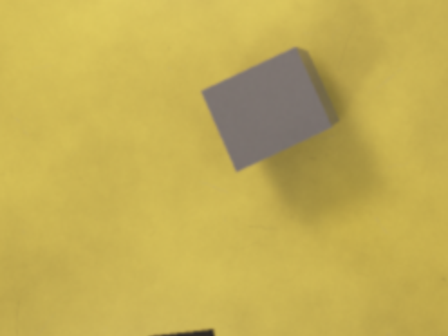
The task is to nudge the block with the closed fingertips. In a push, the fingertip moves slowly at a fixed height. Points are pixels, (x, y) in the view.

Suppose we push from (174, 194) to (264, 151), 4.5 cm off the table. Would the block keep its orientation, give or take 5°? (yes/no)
no

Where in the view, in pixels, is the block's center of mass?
(275, 106)

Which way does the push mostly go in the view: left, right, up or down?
right
